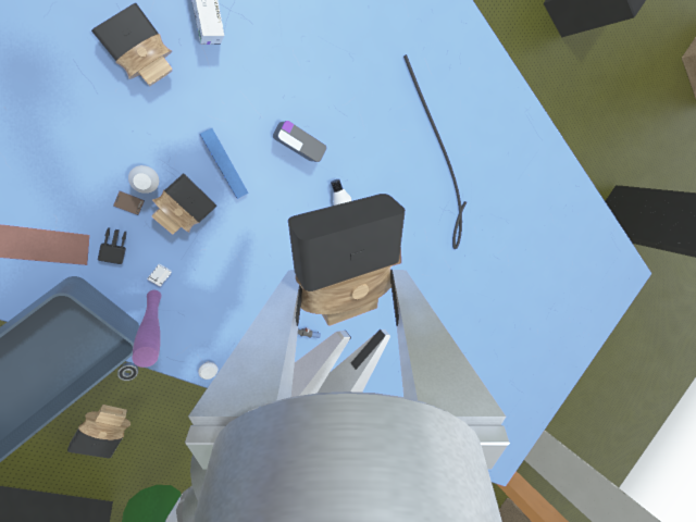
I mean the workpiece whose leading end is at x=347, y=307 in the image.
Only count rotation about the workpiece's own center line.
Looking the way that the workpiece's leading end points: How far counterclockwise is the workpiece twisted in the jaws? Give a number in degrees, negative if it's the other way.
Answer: +26

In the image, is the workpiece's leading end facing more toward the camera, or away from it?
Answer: Away

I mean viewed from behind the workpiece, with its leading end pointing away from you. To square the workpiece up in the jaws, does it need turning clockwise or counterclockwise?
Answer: Clockwise

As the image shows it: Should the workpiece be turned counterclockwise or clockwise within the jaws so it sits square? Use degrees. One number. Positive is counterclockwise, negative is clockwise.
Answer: -26

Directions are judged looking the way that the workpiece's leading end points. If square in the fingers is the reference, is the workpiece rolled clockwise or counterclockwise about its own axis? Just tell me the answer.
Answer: Counterclockwise
